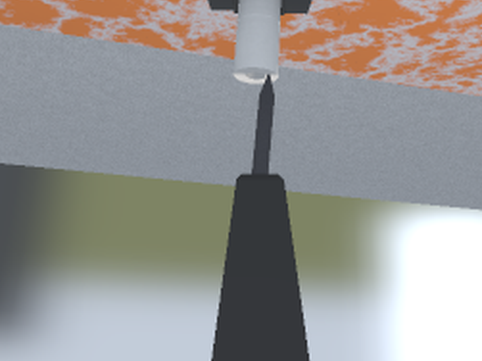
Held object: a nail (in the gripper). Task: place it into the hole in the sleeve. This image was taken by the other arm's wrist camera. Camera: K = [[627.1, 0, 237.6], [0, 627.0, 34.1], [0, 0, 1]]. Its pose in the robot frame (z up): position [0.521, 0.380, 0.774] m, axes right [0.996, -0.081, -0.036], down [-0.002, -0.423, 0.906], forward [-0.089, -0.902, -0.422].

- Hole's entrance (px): (255, 75)
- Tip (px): (268, 74)
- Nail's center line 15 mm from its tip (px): (262, 143)
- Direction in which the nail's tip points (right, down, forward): [0.10, -0.87, 0.49]

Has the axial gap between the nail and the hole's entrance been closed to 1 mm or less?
Yes
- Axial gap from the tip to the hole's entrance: 0.1 mm
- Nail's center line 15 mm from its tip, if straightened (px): (265, 145)
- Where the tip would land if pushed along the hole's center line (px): (268, 74)
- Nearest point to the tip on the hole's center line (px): (255, 76)

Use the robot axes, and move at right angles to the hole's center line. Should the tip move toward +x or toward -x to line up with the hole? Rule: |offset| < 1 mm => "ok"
-x

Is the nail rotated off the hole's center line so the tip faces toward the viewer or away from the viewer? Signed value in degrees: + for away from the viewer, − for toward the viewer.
+4

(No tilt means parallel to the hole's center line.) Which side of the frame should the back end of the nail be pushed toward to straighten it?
Right

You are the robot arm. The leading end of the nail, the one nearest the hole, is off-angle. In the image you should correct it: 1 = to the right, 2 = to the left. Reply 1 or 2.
2

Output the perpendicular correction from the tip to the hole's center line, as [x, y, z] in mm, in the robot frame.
[-2.8, -1.3, -0.1]

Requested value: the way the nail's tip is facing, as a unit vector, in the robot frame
[0.06, -0.08, -0.99]
